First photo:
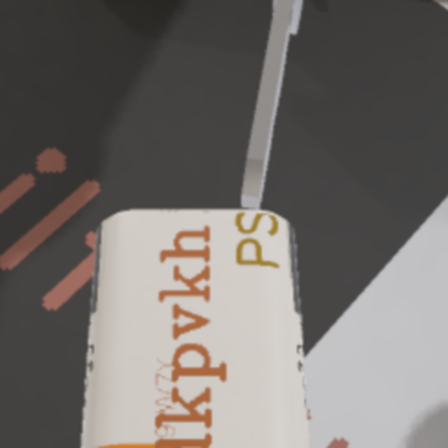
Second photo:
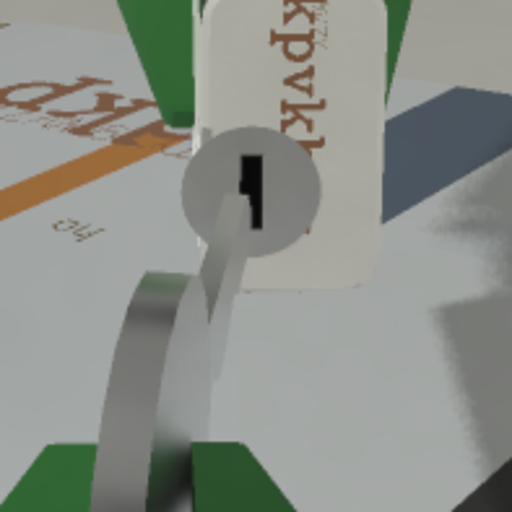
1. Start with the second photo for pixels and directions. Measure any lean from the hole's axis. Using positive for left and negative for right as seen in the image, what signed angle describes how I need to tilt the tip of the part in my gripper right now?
10°
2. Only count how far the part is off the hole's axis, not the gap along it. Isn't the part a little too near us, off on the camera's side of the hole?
Yes
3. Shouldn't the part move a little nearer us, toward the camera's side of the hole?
No
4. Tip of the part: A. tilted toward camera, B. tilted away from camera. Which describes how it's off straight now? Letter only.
B
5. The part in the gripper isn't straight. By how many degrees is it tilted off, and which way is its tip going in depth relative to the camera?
3°, tip away from the camera
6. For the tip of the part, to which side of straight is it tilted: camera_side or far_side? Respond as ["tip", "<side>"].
["tip", "far_side"]
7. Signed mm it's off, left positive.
1.4 mm
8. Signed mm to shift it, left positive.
-1.4 mm
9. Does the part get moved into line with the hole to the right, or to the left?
right
